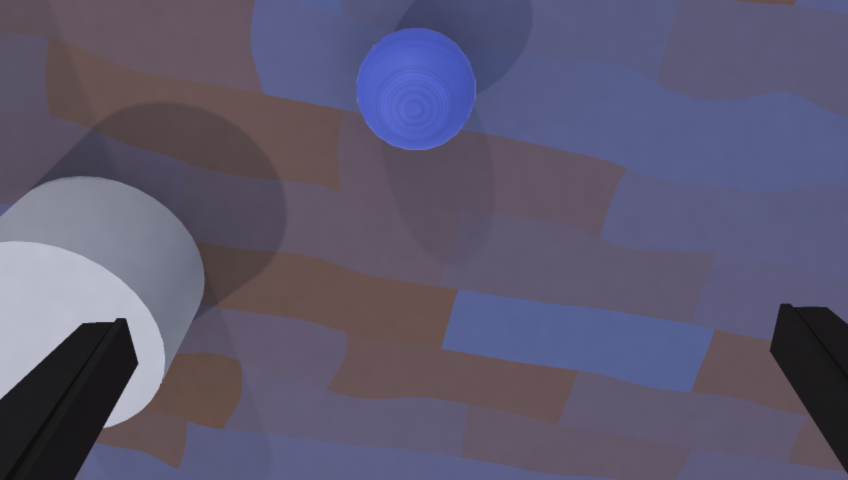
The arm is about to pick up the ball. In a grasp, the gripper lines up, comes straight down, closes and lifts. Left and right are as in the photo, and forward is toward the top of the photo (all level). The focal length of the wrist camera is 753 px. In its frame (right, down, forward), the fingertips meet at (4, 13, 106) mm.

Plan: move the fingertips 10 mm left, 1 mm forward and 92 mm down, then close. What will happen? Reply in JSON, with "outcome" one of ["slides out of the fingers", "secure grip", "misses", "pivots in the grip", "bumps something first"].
{"outcome": "slides out of the fingers"}

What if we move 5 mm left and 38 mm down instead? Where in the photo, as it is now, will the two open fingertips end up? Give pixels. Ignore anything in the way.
(176, 218) and (663, 205)

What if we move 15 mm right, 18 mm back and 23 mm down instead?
(280, 346) and (784, 336)
